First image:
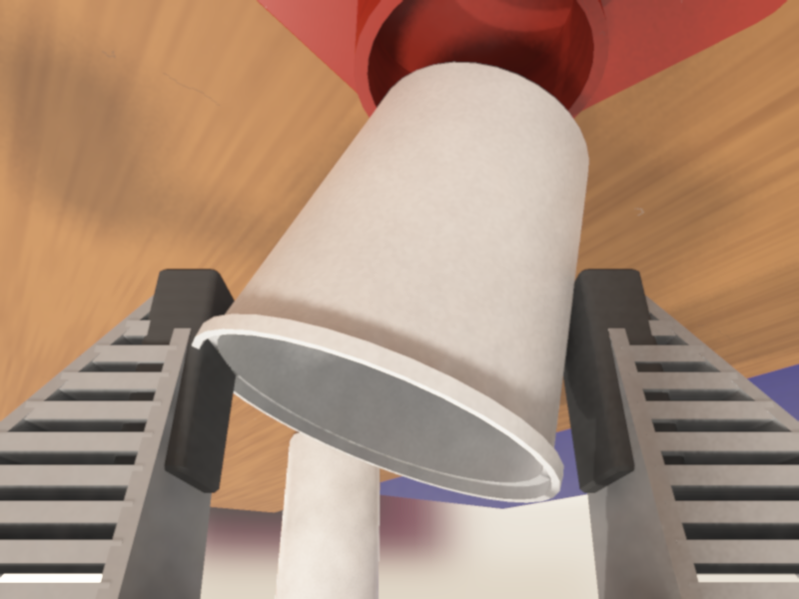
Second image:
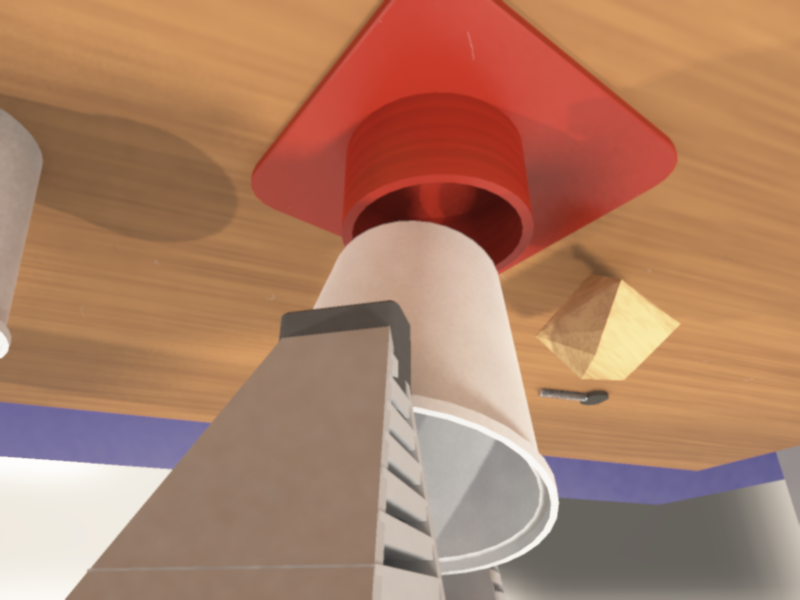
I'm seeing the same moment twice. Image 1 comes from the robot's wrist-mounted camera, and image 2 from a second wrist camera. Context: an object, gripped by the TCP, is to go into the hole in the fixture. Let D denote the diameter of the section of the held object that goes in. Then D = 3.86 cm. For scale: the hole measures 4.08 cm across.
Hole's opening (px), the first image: x=478, y=76
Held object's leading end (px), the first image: x=477, y=155
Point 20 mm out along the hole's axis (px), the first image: x=486, y=159
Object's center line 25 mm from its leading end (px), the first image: x=432, y=267
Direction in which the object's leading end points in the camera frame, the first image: [0.35, -0.83, 0.44]
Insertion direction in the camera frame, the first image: [0.00, -0.88, 0.48]
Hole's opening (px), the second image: x=436, y=238
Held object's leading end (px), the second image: x=415, y=291
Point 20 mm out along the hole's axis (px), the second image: x=439, y=311
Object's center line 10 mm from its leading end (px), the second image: x=411, y=321
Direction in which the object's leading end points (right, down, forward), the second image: [0.10, -0.66, 0.74]
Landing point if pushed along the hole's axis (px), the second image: x=414, y=240
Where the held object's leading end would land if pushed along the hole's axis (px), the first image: x=472, y=99

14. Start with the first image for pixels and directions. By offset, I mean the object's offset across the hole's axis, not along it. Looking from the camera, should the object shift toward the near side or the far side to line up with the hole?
Near side

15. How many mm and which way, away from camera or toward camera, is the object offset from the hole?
5.3 mm away from the camera.

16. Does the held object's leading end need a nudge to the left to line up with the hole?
No

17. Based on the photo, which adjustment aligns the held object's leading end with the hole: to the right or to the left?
Right

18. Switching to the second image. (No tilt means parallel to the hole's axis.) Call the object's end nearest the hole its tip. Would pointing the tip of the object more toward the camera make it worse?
No
